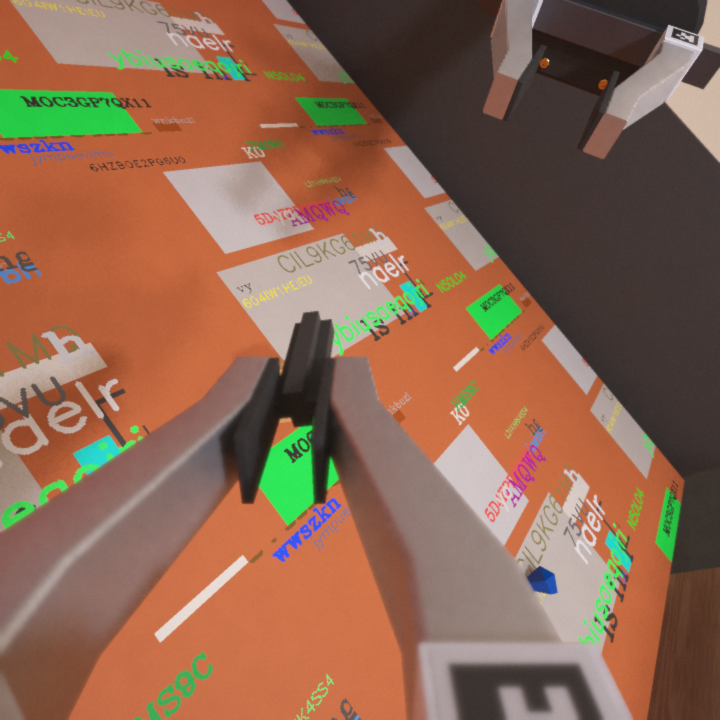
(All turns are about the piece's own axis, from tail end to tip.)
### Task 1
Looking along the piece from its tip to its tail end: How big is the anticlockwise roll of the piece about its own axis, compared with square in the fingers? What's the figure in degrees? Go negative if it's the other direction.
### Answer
-9
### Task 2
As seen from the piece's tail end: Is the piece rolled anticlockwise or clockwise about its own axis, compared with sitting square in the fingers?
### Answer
anticlockwise
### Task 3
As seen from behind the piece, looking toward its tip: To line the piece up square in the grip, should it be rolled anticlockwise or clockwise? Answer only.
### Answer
clockwise
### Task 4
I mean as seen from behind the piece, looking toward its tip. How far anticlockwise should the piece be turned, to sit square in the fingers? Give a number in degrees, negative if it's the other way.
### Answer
-9
